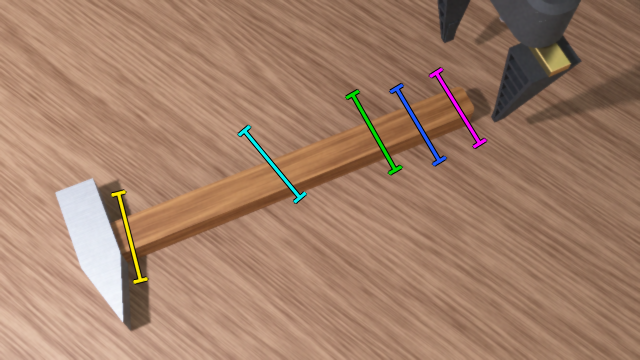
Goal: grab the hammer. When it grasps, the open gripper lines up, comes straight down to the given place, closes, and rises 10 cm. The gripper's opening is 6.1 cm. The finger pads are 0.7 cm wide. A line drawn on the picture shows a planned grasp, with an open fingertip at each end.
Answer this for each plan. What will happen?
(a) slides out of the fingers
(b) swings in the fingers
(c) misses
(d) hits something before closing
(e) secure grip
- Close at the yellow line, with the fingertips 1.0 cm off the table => e
